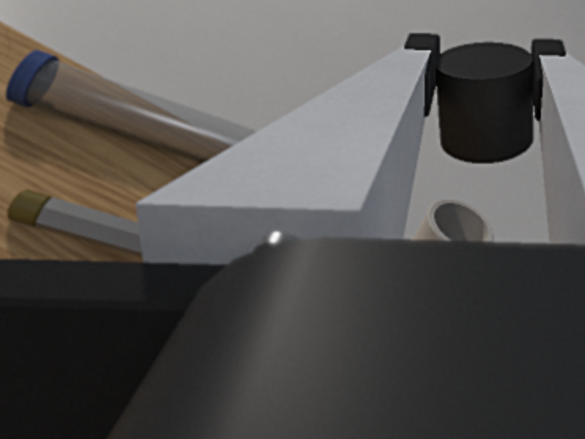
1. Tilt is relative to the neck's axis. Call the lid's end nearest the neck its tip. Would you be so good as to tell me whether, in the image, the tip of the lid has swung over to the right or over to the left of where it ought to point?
It has swung 27° over to the right.
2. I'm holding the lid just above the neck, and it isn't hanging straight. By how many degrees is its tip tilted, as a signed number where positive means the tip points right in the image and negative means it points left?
27°
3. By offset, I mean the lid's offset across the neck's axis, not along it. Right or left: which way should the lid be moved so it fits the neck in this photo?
right
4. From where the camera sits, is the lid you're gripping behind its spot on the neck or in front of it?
In front
